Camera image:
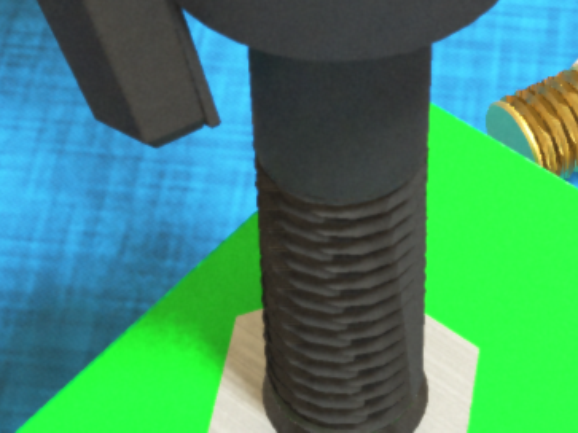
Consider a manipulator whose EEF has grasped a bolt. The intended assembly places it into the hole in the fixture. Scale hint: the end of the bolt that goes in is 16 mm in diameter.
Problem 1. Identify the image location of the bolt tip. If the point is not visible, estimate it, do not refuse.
(344, 375)
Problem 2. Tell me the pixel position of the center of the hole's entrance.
(345, 390)
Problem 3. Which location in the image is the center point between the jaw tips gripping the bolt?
(348, 43)
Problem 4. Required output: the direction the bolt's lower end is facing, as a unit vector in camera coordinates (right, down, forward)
[0.02, 0.69, 0.72]
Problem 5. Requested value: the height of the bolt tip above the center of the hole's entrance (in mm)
2.5 mm
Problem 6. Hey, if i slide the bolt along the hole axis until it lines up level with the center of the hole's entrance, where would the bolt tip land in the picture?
(344, 390)
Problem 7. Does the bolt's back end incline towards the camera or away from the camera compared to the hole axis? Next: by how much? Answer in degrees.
0°
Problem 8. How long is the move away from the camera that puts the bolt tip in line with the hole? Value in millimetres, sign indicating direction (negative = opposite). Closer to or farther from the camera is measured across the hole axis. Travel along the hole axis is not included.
-0.1
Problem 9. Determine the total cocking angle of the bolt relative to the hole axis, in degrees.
0°
